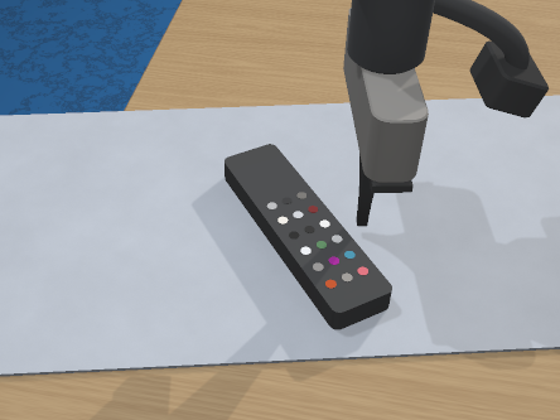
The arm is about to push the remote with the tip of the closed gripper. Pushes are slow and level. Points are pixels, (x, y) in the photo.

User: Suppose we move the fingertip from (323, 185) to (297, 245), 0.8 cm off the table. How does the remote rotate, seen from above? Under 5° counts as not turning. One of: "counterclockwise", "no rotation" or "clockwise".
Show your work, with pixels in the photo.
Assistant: In the photo, it goes mostly down.
The center of mass is at (300, 227).
The push's line passes through the center of mass.
Pushing down, through the center of mass, slides it with almost no turn.
Answer: no rotation
